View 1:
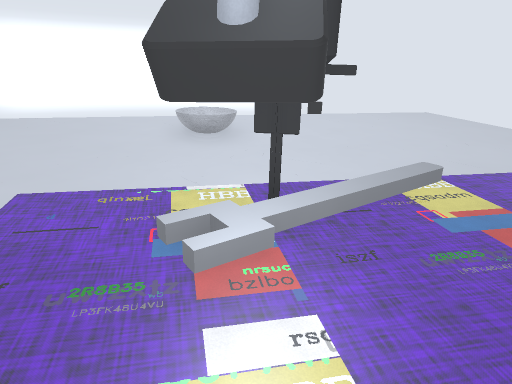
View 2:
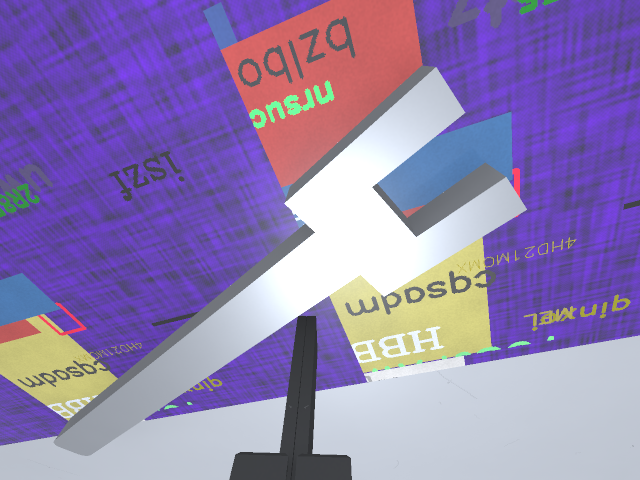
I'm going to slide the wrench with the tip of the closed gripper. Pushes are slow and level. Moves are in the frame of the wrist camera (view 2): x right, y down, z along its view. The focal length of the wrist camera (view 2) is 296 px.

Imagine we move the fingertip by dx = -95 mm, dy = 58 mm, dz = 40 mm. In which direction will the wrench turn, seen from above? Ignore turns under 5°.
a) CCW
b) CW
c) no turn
c

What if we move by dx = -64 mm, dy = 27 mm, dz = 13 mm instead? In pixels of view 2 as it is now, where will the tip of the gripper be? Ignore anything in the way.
(170, 383)

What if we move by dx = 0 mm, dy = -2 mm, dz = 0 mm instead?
(309, 329)

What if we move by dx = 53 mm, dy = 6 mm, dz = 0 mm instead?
(435, 346)
